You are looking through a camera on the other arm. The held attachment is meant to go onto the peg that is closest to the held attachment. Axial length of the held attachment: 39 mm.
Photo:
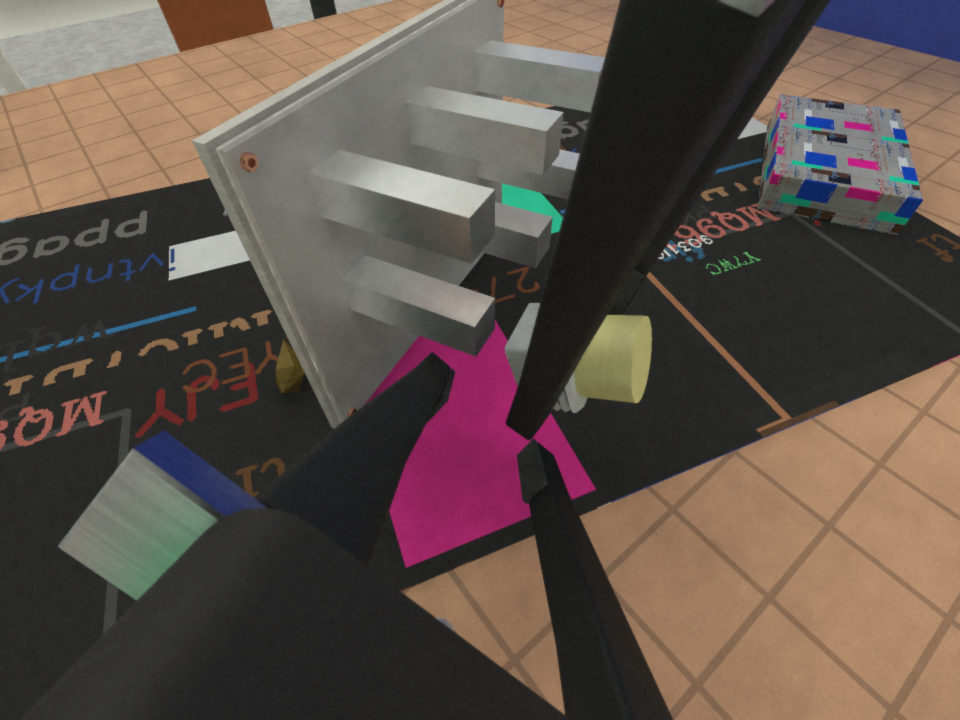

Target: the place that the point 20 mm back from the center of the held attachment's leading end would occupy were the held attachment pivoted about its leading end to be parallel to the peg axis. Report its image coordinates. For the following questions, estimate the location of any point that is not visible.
[581, 370]
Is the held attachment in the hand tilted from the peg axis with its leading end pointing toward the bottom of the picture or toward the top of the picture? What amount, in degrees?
15° down
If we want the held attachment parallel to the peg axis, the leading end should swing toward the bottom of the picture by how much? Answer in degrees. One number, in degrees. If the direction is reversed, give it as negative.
-15
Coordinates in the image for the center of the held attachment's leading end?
[525, 350]
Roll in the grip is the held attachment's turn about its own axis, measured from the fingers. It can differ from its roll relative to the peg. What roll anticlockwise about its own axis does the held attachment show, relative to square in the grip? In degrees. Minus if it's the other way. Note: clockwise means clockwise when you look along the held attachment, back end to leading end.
1
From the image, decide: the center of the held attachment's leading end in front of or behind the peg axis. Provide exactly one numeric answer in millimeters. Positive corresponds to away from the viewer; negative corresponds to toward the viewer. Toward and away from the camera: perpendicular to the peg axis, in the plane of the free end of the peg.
4
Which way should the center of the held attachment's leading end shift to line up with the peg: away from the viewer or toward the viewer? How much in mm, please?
4 mm toward
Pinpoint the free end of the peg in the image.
[485, 327]
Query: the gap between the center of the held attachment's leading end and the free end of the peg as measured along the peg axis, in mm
15
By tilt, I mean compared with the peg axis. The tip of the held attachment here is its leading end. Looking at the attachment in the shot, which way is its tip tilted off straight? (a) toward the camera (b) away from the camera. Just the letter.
b
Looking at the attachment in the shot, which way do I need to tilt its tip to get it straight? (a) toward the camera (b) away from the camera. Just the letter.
a
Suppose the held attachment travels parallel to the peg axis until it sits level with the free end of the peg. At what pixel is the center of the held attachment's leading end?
[486, 336]
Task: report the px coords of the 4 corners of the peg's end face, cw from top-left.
[495, 298], [495, 328], [476, 356], [474, 327]
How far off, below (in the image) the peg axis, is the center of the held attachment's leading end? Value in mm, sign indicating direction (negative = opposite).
3
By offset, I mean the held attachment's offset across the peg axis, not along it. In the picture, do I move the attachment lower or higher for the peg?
Move it higher in the picture.
